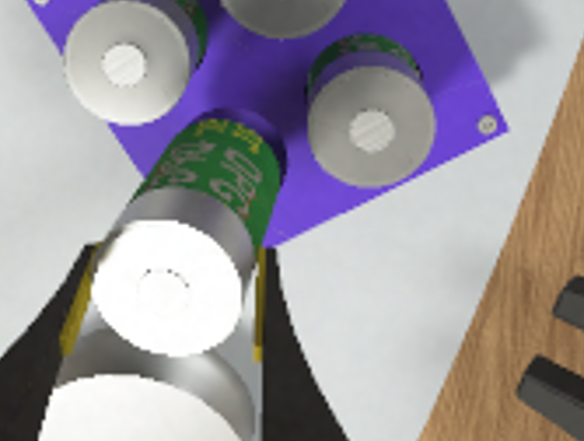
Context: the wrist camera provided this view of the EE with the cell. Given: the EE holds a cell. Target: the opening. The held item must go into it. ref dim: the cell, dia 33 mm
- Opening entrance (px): (230,161)
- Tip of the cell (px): (220,176)
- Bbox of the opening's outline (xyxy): [173, 107, 287, 213]
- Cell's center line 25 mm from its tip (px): (200,215)
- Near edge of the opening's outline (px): (243,109)
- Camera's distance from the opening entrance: 25.0 cm
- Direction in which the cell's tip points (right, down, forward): [0.12, -0.41, 0.90]
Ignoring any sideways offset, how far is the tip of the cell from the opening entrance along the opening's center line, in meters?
Hard to tell from this far: roughly 0.0210 to 0.0470 m. A closer look would settle it.
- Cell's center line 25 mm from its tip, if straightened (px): (209,216)
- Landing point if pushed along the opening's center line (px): (228,144)
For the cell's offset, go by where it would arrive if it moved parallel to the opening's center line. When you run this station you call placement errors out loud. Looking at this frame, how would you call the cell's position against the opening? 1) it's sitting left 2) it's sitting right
1
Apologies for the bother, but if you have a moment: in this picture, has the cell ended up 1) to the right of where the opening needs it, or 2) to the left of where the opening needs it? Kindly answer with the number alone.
2
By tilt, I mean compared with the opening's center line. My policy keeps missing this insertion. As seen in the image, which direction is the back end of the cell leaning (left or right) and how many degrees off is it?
Left, 5 degrees
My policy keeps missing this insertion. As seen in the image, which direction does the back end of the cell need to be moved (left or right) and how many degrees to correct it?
Right, 5 degrees
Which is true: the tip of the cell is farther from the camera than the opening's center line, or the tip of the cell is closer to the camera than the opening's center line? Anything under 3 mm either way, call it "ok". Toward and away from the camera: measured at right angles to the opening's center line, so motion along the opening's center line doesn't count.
Closer
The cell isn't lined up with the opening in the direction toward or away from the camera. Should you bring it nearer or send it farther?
Farther
